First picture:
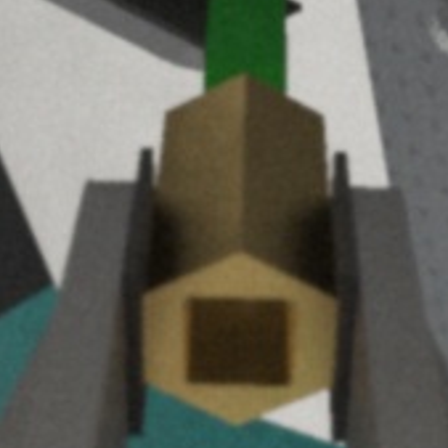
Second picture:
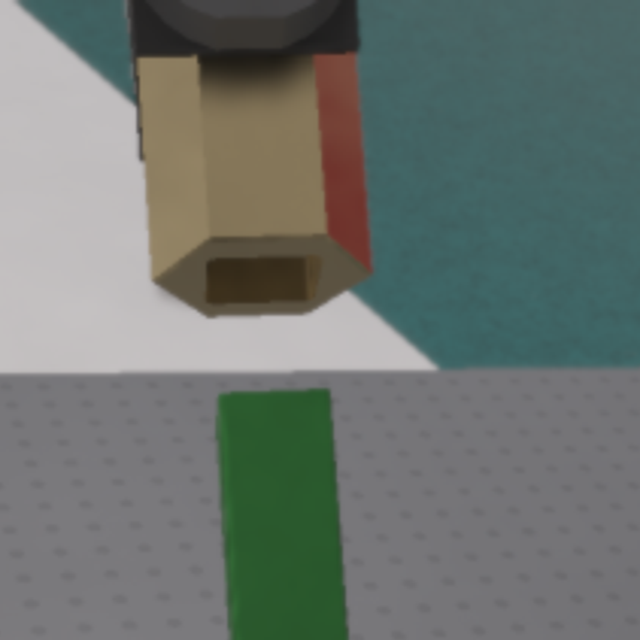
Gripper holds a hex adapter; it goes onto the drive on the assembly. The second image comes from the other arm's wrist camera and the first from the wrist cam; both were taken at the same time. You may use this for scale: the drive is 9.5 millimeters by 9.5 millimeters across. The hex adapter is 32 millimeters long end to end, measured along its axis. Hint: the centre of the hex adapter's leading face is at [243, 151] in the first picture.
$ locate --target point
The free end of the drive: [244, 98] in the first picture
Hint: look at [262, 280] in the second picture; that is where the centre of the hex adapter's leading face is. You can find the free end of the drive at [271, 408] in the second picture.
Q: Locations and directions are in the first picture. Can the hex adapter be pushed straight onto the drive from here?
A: Yes. It's lined up and straight, so guide it straight on.
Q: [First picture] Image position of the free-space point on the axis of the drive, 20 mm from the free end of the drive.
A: [242, 194]
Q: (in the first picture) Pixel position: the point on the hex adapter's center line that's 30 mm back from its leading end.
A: [239, 325]
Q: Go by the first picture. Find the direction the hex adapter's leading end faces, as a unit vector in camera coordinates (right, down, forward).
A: [0.05, -0.54, 0.84]
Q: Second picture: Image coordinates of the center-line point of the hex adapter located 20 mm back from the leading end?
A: [248, 65]
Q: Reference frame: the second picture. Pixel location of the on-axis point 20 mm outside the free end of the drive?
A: [256, 189]
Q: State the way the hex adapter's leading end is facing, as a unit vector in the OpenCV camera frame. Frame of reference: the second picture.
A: [0.07, 0.99, -0.13]
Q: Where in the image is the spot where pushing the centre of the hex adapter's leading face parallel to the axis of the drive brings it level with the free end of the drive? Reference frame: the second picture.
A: [271, 408]
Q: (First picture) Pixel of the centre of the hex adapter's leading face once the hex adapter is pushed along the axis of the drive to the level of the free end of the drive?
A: [244, 98]
